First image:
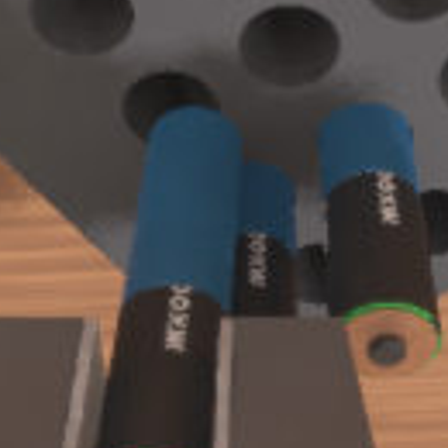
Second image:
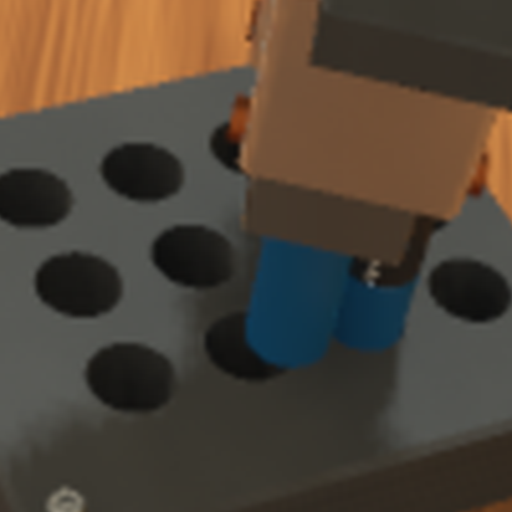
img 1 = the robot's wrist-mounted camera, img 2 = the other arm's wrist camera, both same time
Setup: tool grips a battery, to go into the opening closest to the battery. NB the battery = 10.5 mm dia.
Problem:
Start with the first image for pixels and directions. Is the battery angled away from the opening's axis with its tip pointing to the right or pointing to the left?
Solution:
right
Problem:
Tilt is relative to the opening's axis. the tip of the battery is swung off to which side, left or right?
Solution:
right
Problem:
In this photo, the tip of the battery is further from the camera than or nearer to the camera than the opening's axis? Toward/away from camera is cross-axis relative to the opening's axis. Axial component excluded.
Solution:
further
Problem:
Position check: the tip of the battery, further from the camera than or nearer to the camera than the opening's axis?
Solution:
further
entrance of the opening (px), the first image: (171, 110)
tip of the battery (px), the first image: (196, 141)
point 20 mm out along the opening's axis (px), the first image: (155, 241)
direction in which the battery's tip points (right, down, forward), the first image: [0.02, -0.56, 0.83]
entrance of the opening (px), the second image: (249, 346)
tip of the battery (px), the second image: (286, 336)
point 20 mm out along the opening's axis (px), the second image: (275, 230)
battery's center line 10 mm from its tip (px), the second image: (300, 281)
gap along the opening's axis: 0 mm
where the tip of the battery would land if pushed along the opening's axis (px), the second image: (286, 337)
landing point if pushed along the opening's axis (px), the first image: (196, 139)
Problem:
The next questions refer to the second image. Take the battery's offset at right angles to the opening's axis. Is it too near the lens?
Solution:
No
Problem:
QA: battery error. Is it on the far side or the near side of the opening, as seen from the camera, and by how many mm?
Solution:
Far side, 3 mm
